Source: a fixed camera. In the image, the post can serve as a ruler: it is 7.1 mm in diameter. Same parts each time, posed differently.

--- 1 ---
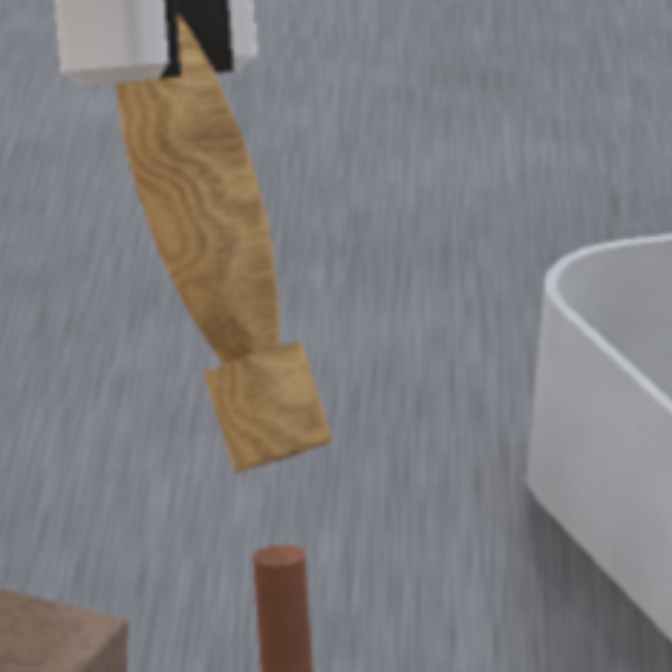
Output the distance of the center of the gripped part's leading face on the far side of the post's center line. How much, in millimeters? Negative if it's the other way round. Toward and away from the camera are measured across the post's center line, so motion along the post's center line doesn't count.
-0.5
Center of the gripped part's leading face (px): [284, 457]
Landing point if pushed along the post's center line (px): [291, 556]
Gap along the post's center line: 14.0 mm

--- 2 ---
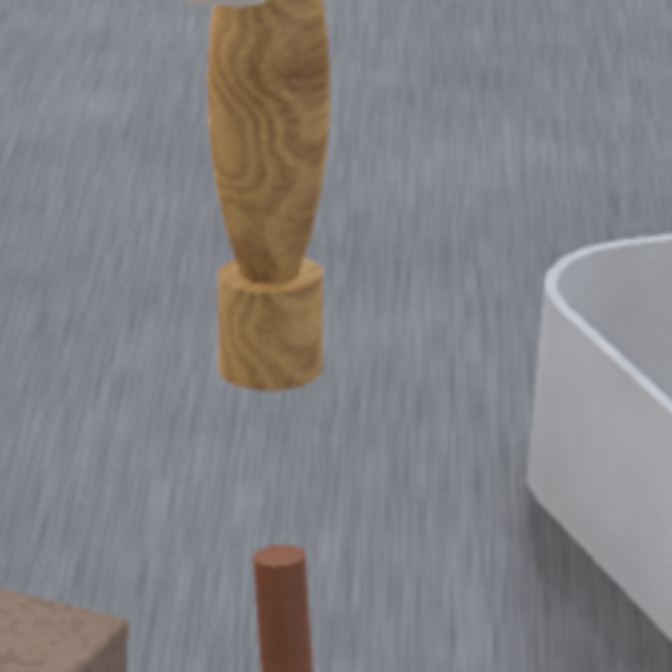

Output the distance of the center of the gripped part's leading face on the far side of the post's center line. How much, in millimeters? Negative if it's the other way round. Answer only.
2.5
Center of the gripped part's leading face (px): [270, 370]
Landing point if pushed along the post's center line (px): [282, 547]
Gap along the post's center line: 25.0 mm

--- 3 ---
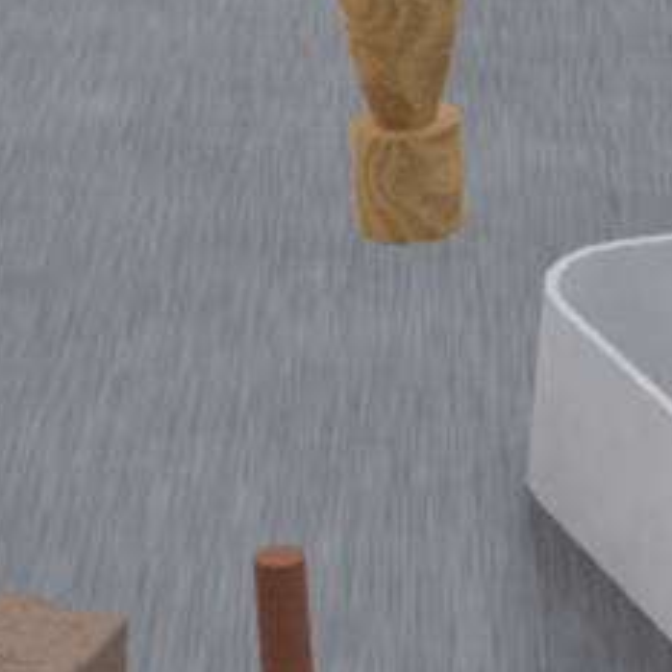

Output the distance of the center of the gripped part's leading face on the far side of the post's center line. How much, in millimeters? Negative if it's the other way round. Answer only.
-9.5
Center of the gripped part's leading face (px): [410, 224]
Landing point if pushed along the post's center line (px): [428, 574]
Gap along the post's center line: 47.2 mm

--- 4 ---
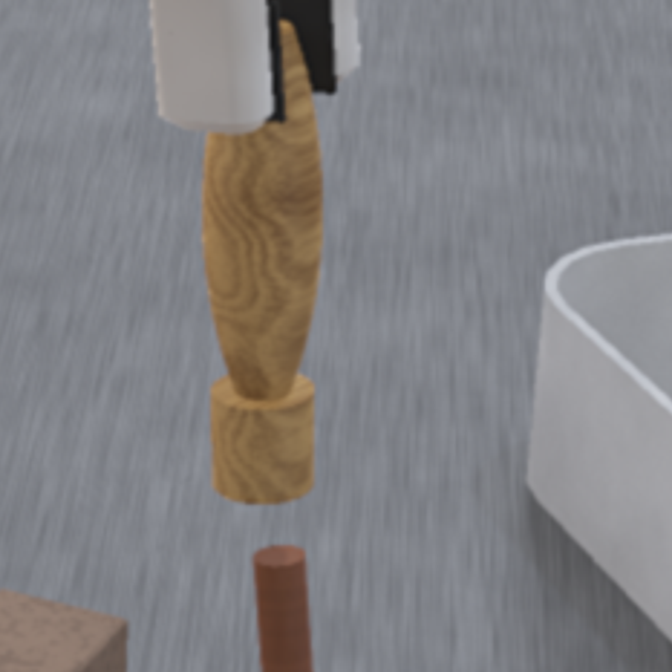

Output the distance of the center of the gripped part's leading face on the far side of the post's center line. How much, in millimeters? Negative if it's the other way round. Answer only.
1.6
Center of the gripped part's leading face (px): [262, 484]
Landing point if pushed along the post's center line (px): [267, 551]
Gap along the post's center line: 9.6 mm

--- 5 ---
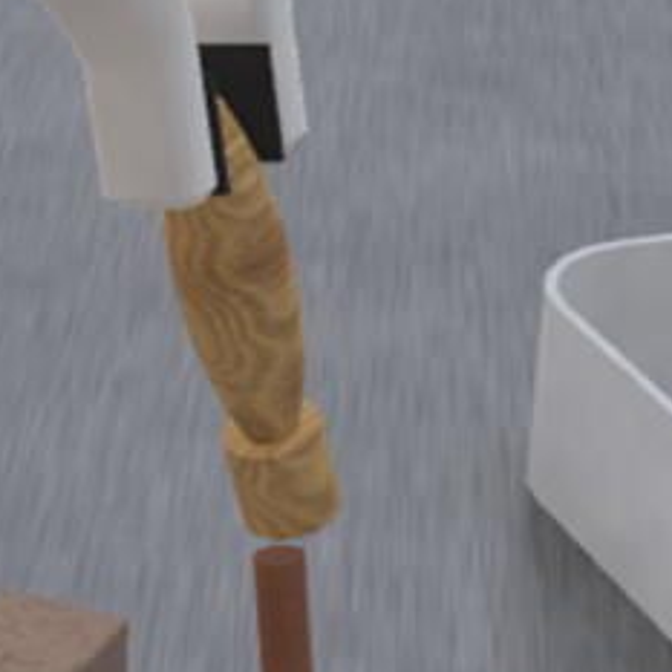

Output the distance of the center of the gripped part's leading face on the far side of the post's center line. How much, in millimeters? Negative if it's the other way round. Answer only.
5.1
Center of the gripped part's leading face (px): [292, 510]
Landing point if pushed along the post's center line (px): [294, 539]
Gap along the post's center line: 4.1 mm

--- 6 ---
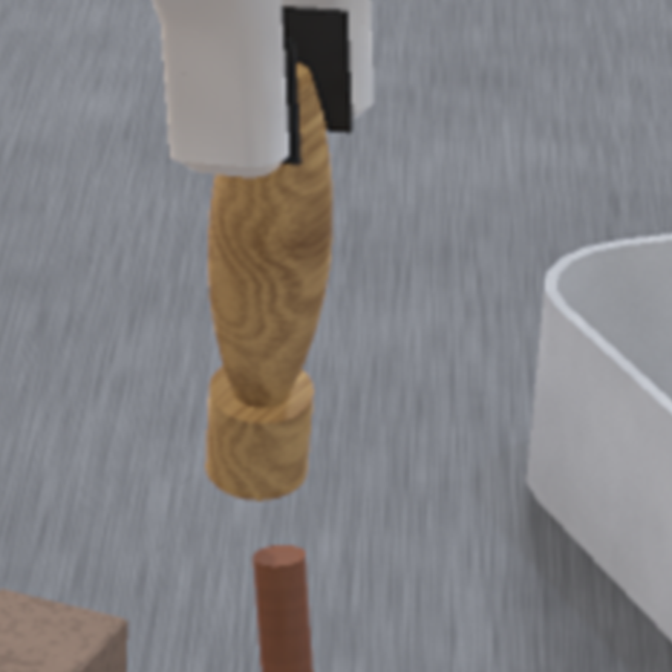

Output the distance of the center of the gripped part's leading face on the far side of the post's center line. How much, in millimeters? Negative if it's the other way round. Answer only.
1.6
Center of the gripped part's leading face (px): [256, 468]
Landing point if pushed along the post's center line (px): [262, 551]
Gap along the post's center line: 11.9 mm

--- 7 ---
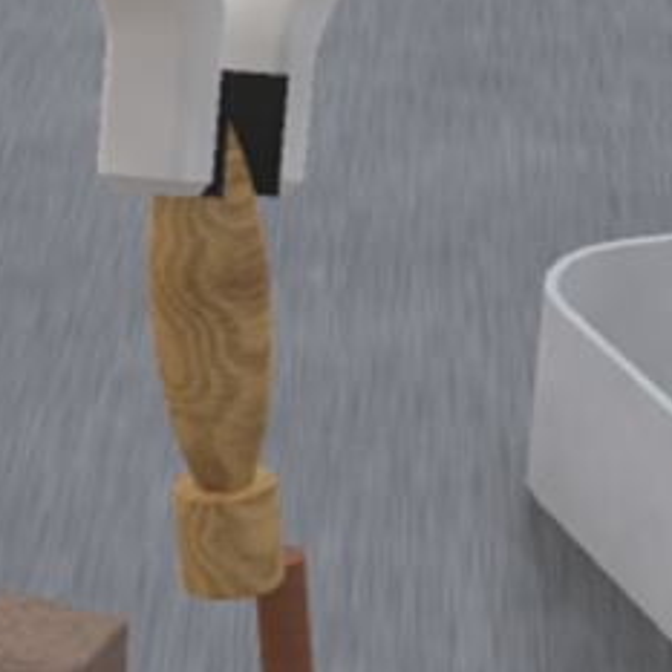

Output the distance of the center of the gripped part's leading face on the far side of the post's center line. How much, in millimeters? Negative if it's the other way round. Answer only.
-9.9
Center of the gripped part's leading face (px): [232, 580]
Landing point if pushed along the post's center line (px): [233, 588]
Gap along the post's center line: 1.1 mm

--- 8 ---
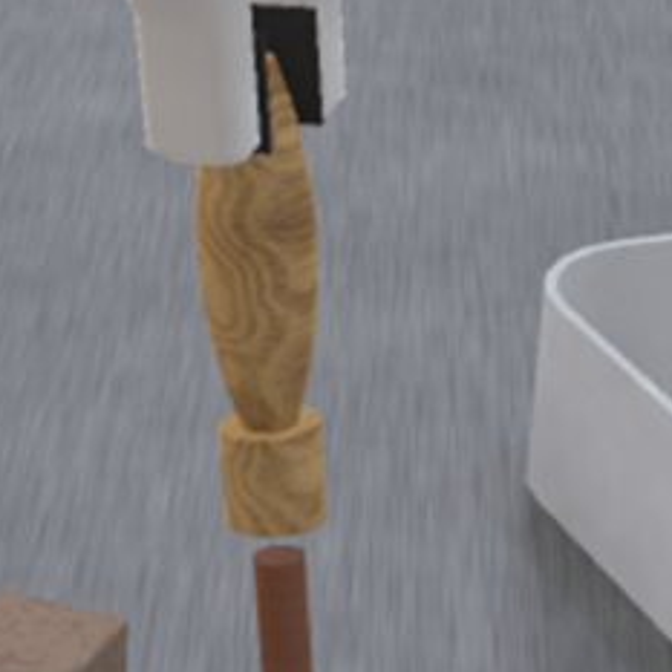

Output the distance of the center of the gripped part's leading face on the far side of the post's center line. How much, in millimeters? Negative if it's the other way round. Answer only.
0.0
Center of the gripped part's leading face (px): [276, 518]
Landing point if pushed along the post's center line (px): [279, 555]
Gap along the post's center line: 5.2 mm
